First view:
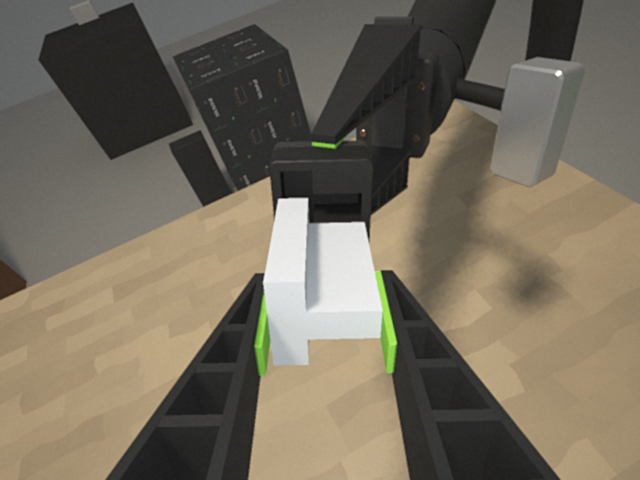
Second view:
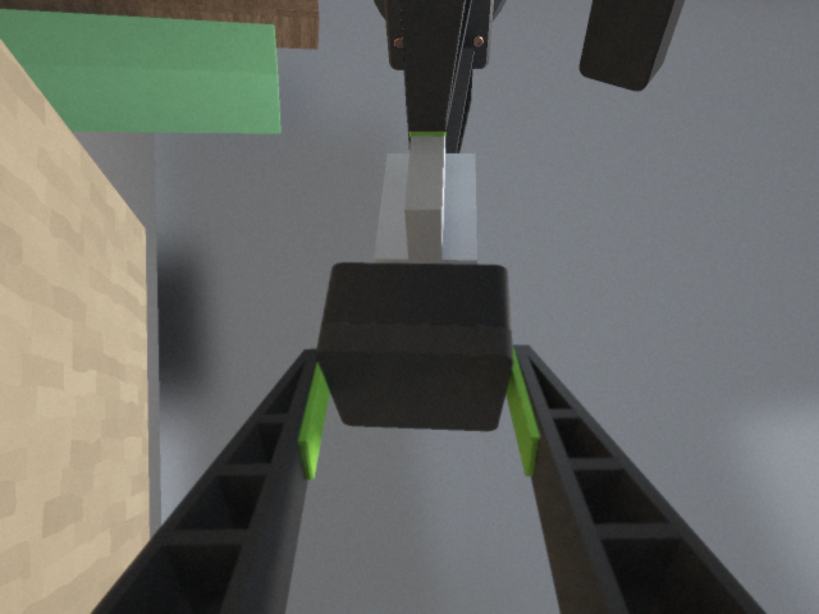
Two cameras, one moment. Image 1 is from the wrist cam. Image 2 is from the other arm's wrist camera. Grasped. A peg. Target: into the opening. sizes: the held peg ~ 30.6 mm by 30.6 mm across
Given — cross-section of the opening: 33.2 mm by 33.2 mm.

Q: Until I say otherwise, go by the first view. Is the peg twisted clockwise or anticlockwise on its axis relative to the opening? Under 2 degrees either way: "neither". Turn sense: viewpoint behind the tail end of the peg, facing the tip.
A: neither
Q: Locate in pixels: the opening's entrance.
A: [322, 207]
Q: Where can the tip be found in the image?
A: [322, 235]
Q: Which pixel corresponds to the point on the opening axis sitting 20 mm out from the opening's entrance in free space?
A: [322, 231]
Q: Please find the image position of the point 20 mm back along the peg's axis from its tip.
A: [323, 266]
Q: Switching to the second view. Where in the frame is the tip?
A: [424, 248]
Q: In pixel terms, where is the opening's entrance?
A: [421, 312]
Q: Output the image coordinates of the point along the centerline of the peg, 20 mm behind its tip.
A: [427, 199]
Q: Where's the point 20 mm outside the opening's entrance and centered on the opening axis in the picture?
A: [424, 254]
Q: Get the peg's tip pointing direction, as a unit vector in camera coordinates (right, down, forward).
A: [-0.06, 0.82, -0.56]
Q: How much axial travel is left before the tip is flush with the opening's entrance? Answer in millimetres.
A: 22.3 mm
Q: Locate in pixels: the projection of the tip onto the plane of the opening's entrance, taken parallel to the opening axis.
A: [421, 312]
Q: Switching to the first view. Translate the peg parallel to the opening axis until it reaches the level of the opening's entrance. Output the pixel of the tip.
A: [322, 207]
